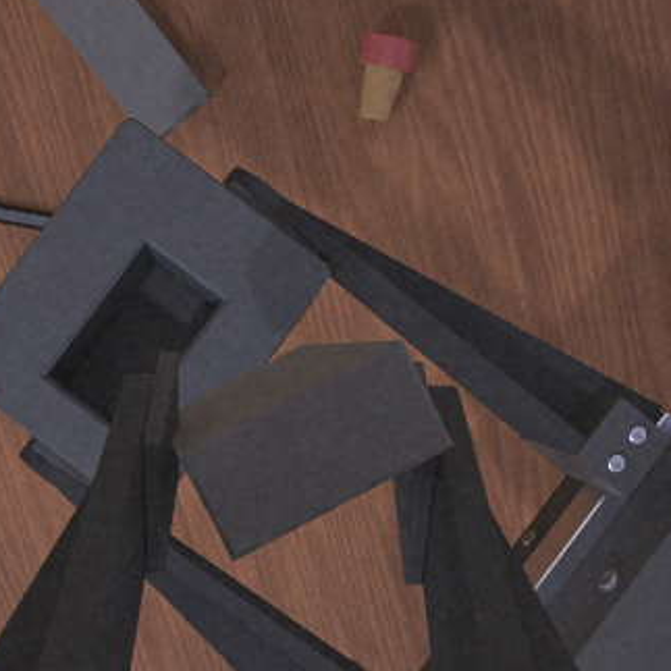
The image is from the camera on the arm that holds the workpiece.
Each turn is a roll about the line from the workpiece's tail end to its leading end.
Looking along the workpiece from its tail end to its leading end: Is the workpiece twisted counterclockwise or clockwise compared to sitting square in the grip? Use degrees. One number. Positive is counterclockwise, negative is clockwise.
29.2
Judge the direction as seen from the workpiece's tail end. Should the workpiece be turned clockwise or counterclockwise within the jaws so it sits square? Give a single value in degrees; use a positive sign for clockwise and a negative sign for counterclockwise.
29.2
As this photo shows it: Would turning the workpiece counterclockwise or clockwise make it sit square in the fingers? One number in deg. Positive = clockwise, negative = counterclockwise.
29.2
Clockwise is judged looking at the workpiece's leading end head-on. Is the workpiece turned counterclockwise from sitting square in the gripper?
no
